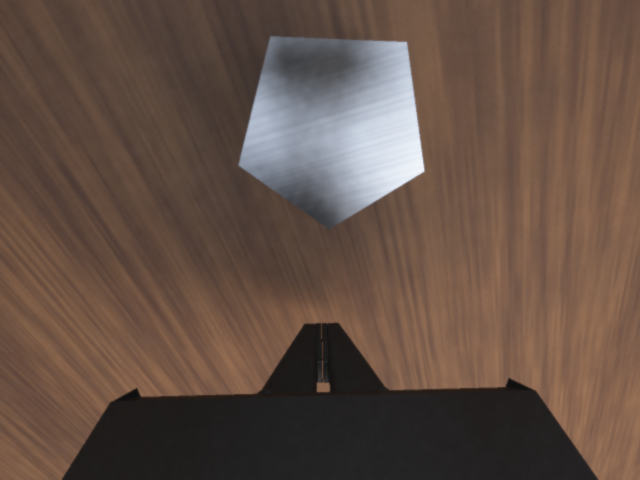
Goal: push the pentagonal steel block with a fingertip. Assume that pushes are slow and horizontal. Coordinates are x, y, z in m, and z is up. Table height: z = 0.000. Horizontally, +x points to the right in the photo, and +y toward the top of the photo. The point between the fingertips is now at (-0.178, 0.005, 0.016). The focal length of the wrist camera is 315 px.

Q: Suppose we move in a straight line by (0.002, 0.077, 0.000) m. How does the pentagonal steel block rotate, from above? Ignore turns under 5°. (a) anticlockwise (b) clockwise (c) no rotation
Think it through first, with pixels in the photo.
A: The push goes from (321, 332) to (327, 165).
In the photo, it goes mostly up.
The center of mass is at (330, 127).
The push's line passes through the center of mass.
Pushing up, through the center of mass, slides it with almost no turn.
Answer: c

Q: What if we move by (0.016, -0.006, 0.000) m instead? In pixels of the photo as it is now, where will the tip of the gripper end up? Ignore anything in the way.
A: (355, 341)

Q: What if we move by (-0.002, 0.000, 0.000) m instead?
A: (316, 332)

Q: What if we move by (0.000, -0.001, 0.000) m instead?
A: (321, 334)

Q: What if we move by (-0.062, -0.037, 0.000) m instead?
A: (199, 388)

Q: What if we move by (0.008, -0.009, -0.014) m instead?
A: (336, 326)
